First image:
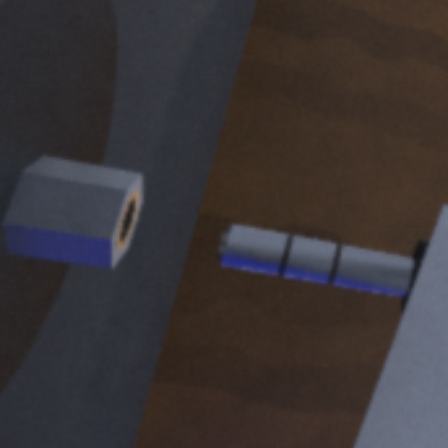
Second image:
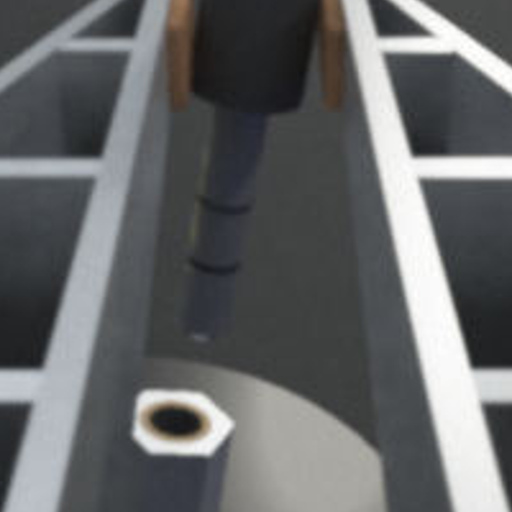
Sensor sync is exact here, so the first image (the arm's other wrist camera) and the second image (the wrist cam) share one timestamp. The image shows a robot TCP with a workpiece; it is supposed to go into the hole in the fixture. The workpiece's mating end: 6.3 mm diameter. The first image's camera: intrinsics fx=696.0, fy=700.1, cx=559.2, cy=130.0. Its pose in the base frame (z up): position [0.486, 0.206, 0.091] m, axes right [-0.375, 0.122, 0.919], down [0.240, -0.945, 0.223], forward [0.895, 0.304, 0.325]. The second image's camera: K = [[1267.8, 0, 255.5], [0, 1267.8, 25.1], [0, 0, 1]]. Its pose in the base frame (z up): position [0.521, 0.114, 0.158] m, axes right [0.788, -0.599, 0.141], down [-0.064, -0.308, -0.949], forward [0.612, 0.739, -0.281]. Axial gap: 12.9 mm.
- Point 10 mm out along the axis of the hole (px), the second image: (186, 348)
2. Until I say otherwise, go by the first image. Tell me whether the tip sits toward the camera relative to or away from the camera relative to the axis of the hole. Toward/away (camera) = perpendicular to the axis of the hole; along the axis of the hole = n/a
Away
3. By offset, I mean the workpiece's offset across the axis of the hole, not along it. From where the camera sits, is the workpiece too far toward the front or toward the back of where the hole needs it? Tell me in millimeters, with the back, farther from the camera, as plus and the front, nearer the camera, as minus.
+0.8 mm
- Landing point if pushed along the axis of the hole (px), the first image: (126, 228)
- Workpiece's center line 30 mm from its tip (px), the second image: (244, 91)
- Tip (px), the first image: (220, 243)
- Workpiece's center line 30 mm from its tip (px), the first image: (412, 278)
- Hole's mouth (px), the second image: (176, 421)
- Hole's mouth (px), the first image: (127, 220)
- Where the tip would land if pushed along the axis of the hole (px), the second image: (187, 424)
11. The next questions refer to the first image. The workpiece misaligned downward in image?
Yes
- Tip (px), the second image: (201, 329)
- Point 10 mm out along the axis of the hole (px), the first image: (201, 232)
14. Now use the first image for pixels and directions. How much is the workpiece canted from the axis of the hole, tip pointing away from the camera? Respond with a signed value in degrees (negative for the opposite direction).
-1.2
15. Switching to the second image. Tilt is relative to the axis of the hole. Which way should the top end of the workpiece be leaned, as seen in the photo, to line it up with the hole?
Left
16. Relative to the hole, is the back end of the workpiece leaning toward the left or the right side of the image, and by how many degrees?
Toward the right side, 1.7 degrees
